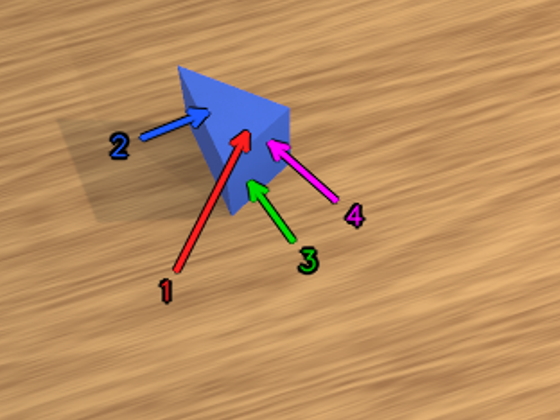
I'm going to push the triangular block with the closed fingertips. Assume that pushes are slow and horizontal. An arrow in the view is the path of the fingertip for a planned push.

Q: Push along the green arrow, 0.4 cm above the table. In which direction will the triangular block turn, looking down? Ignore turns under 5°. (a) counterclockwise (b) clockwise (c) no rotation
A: c
